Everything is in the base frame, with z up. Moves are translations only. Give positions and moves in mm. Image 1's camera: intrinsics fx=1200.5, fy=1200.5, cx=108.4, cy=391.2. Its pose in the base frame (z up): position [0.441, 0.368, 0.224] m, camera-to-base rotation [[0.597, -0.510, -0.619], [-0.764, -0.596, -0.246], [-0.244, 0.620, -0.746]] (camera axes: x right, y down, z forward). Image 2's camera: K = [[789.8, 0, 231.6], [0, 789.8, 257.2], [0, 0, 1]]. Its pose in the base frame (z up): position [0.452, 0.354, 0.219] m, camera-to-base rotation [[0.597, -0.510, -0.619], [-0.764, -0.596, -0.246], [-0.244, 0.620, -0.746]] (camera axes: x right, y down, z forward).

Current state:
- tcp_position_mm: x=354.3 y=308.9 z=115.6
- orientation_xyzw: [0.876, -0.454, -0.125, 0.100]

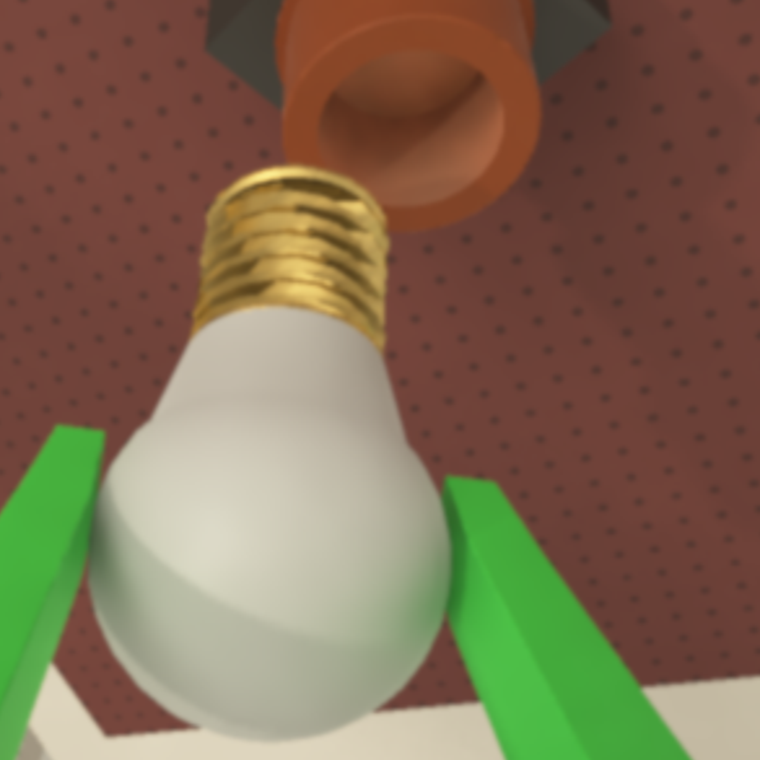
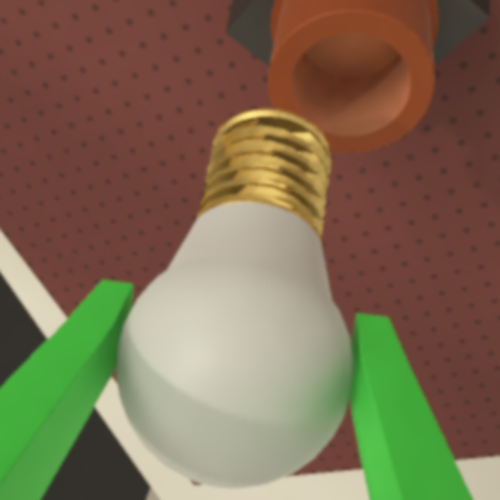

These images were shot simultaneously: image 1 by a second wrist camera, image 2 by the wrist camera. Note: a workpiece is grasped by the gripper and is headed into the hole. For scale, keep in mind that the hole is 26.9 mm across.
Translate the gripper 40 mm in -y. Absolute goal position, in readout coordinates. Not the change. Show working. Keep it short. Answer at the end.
Now at x=354.3 y=308.9 z=115.6
Move by x=0.0 y=-40.0 z=0.0
x: 354.3 + 0.0 = 354.3
y: 308.9 - 40.0 = 268.9
z: 115.6 + 0.0 = 115.6
Answer: x=354.3 y=268.9 z=115.6
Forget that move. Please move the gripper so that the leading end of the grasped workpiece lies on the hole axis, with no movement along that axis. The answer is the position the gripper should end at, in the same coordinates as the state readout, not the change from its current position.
x=368.1 y=300.1 z=114.3
